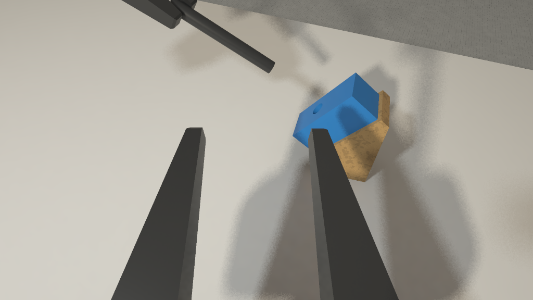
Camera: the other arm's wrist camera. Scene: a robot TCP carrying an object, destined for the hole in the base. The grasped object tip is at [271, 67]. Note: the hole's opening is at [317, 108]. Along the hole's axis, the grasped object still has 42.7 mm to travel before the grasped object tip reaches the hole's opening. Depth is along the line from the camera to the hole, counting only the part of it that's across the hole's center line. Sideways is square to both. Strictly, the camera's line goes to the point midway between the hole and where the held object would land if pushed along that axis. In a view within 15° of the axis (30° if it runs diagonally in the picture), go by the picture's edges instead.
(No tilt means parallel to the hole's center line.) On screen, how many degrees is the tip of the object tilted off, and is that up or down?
7°, up
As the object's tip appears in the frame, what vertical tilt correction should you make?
Tip tilted down
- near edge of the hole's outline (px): [319, 110]
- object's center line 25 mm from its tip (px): [239, 47]
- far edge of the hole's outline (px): [315, 107]
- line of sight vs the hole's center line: 69°
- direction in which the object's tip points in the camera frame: [0.84, 0.45, 0.30]
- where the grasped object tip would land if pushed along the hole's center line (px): [317, 106]
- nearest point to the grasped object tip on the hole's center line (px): [271, 69]
